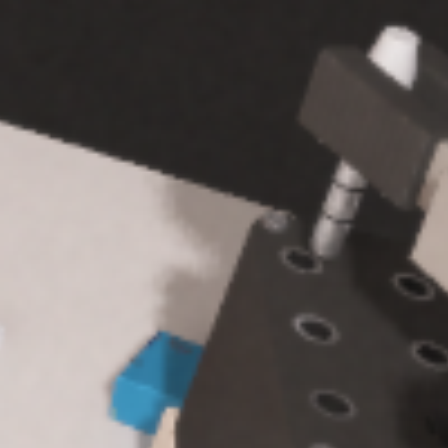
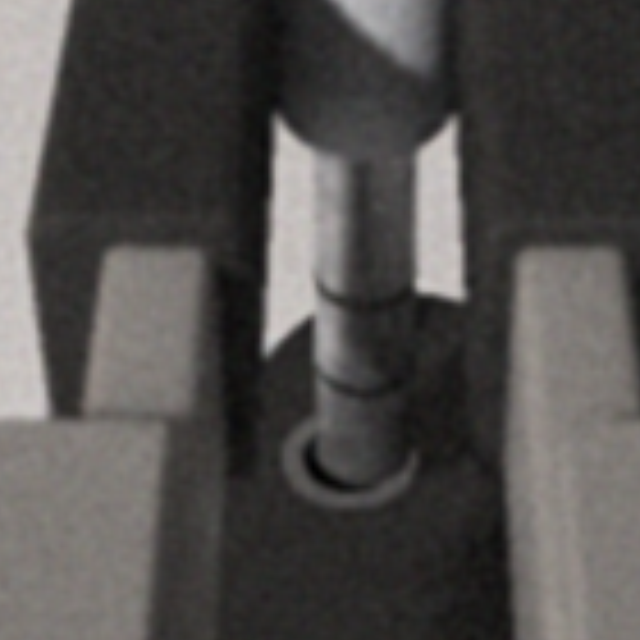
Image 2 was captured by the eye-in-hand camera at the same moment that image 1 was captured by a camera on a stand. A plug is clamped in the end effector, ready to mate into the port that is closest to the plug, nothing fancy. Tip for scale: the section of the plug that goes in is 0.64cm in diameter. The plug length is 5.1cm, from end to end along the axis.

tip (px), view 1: (323, 253)
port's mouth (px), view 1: (301, 261)
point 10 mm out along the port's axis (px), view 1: (317, 220)
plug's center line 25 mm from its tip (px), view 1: (361, 148)
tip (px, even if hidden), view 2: (365, 459)
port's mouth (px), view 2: (349, 457)
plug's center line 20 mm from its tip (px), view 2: (365, 235)
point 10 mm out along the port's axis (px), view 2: (348, 360)
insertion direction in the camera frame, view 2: [0.00, 0.81, 0.59]
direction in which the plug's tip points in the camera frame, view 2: [0.00, 0.83, 0.55]
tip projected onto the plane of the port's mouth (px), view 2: (365, 500)
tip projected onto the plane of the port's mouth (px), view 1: (316, 271)
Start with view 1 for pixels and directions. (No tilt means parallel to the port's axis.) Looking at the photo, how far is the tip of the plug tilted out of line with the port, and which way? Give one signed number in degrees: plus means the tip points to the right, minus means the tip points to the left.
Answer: 2°
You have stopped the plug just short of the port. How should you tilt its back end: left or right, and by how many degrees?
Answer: Right, 2°
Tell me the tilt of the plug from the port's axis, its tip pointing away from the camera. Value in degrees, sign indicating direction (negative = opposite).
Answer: -2
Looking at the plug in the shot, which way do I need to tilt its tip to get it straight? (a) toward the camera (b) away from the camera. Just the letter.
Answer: b
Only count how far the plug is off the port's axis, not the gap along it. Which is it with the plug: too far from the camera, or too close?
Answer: Too close to the camera, 1.8 mm.
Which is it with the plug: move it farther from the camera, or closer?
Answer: Move it farther from the camera, 1.8 mm.
